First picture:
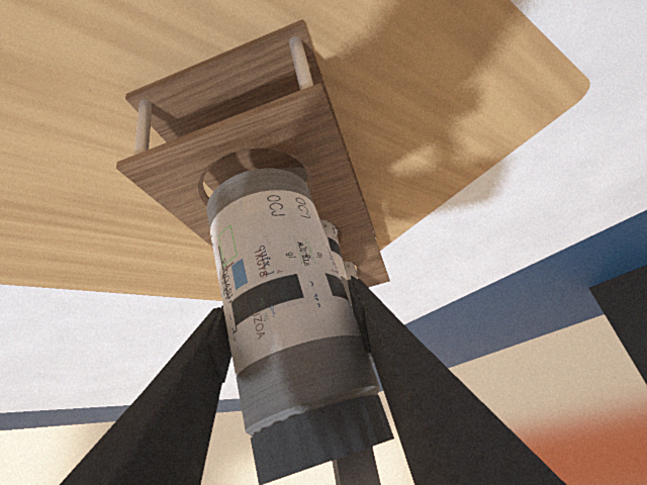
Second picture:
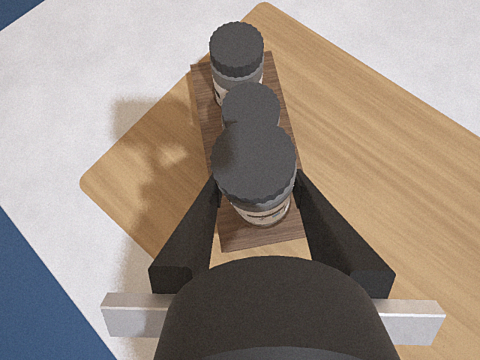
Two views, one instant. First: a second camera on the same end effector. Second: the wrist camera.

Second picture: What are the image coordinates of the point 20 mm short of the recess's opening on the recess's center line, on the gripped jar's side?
[263, 194]

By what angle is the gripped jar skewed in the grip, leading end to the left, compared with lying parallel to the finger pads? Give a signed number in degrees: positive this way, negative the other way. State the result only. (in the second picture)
-6.4

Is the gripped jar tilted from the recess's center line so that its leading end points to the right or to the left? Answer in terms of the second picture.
Right

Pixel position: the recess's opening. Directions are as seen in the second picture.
[261, 199]

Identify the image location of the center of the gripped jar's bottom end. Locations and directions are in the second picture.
[262, 199]

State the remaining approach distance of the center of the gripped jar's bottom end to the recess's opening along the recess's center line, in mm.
7.7 mm

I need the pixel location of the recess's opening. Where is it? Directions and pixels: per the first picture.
[257, 189]

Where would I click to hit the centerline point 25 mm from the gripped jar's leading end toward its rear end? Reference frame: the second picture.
[260, 192]

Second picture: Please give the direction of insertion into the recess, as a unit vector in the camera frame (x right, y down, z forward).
[0.02, 0.26, 0.96]

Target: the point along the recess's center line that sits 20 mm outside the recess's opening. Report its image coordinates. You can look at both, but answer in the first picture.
[262, 228]

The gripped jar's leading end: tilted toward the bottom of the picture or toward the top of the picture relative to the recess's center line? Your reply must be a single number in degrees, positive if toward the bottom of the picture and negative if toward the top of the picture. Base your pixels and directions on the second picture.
0.5

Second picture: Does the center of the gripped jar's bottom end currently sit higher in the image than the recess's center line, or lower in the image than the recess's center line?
Lower

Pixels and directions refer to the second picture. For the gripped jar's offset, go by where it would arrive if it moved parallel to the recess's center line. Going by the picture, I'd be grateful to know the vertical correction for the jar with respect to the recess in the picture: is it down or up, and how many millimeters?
Up, 1.6 mm

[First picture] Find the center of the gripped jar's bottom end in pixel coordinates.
[258, 201]

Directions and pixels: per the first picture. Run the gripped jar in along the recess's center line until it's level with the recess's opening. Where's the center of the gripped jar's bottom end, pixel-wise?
[257, 187]

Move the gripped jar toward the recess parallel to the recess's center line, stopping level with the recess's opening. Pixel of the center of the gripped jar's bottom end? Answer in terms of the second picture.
[261, 201]
